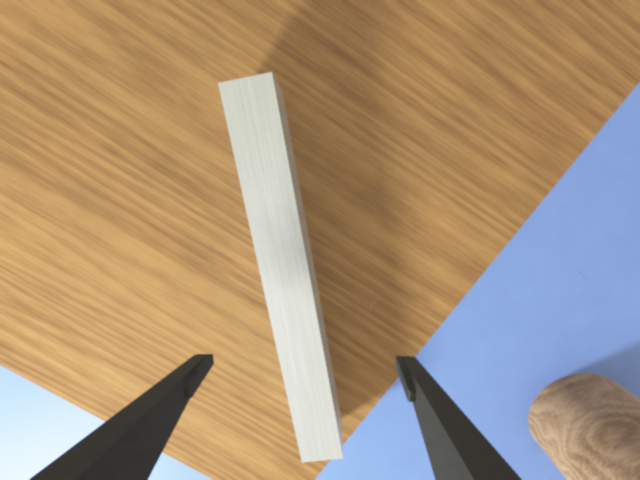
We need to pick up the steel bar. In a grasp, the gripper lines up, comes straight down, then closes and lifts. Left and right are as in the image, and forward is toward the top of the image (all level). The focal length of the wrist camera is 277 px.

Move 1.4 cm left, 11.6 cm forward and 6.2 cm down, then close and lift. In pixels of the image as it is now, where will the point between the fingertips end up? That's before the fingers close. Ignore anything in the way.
(285, 64)

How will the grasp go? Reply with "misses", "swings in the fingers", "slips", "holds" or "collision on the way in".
misses

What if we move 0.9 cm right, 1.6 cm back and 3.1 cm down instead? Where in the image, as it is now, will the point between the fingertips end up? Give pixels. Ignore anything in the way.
(328, 349)

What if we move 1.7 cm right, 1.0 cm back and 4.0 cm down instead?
(346, 327)

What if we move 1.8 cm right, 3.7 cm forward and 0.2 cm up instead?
(359, 259)

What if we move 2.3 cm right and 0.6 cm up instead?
(372, 372)
